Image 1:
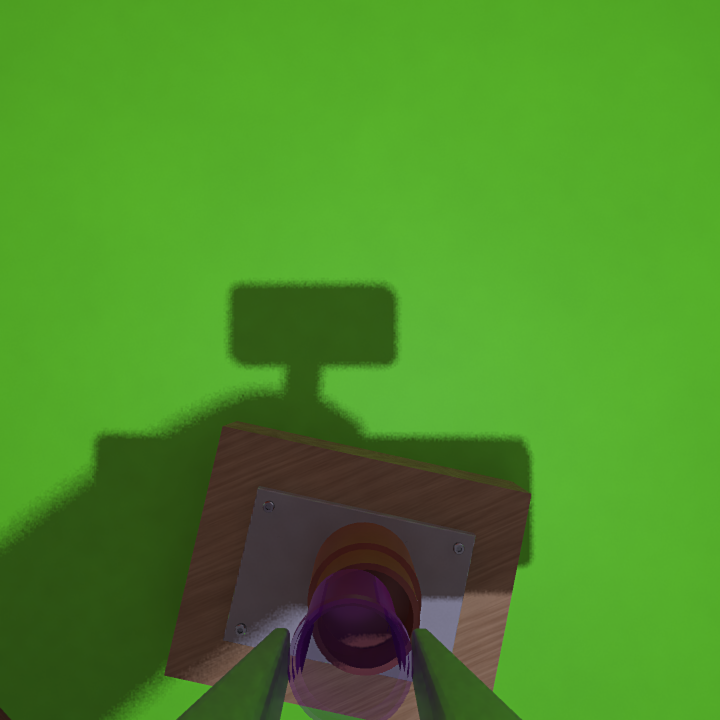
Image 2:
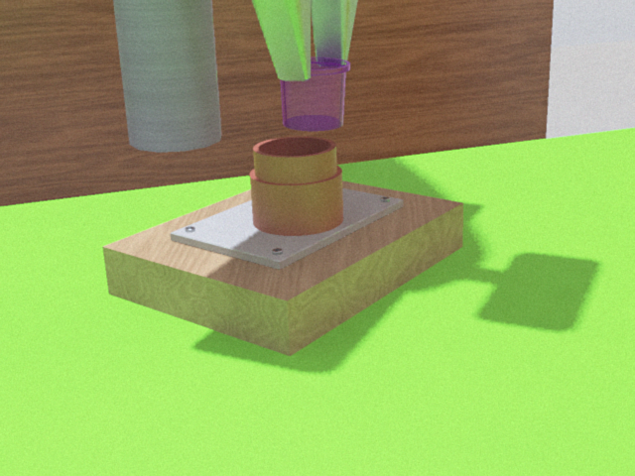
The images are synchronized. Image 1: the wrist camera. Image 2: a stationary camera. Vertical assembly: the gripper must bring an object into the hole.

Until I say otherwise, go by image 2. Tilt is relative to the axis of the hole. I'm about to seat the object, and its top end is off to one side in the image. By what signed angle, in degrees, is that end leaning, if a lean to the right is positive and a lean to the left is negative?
2°
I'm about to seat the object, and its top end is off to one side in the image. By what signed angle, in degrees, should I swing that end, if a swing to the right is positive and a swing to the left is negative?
-2°
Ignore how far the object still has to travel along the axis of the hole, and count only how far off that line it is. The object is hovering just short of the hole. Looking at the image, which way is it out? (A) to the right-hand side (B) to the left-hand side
A
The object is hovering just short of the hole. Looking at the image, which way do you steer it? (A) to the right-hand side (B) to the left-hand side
B
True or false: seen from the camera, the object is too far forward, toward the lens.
False
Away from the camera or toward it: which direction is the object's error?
Away from the camera.
